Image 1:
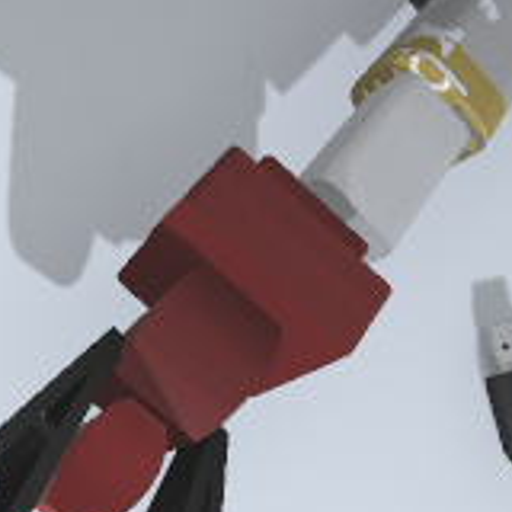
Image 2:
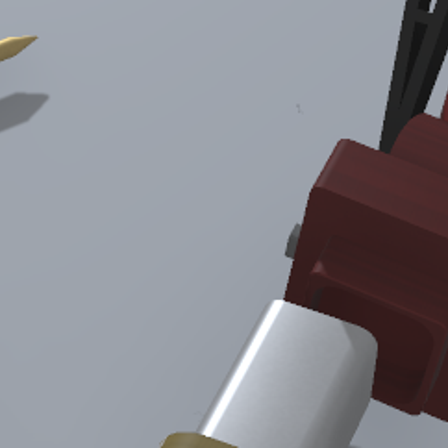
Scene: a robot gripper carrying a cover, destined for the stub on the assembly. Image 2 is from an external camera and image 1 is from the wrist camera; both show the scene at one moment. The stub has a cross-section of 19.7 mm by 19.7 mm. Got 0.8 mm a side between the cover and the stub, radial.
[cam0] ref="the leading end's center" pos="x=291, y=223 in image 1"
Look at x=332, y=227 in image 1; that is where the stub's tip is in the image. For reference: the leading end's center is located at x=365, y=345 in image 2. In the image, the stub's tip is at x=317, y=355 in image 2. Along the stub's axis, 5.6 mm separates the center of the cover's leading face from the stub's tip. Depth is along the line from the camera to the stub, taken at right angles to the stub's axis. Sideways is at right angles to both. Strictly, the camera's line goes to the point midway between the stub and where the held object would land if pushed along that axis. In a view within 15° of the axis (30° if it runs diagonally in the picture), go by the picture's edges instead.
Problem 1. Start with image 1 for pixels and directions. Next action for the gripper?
Twist the cover 6° clockwise, as seen from its back end. Move the cover 6.3 mm to the right and 1.3 mm away from the viewer. Then slide it straight on.
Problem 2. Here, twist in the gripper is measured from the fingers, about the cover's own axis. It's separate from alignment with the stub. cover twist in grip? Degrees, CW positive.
-6°
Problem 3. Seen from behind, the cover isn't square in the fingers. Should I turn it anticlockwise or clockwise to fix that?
clockwise
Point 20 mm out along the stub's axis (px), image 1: x=274, y=304
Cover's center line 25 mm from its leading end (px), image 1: x=212, y=322
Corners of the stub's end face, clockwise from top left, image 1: x=270, y=204, x=323, y=173, x=399, y=251, x=340, y=275
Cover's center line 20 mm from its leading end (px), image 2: x=404, y=266
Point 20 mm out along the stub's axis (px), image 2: x=357, y=276
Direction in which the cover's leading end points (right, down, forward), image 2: [-0.42, 0.57, -0.71]
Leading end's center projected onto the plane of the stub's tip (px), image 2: x=354, y=368
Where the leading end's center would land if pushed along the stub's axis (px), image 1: x=307, y=203
